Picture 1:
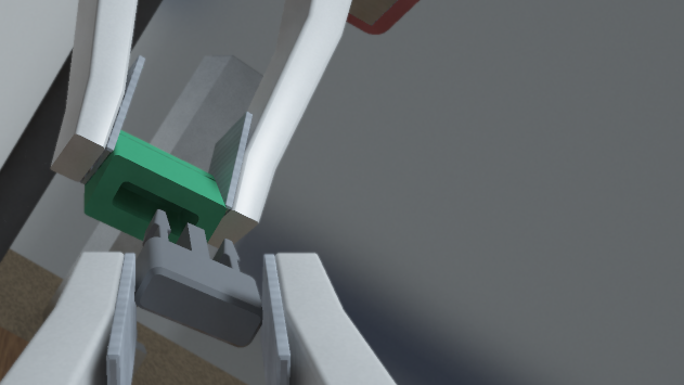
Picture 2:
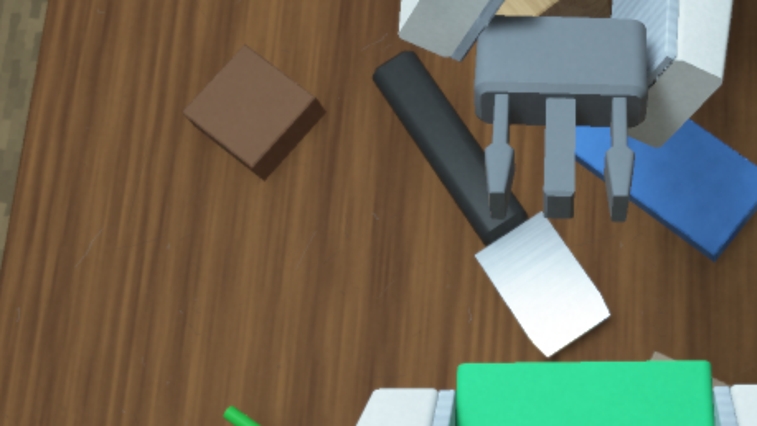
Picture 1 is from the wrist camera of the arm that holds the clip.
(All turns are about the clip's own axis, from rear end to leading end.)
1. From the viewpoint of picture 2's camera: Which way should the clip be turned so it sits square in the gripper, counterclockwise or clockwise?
clockwise
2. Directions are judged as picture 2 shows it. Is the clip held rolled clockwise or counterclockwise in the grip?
counterclockwise
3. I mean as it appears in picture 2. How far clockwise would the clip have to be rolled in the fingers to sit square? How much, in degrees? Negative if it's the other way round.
27
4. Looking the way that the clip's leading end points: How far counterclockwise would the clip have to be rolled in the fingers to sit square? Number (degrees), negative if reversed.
27
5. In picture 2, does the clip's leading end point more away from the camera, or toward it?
toward
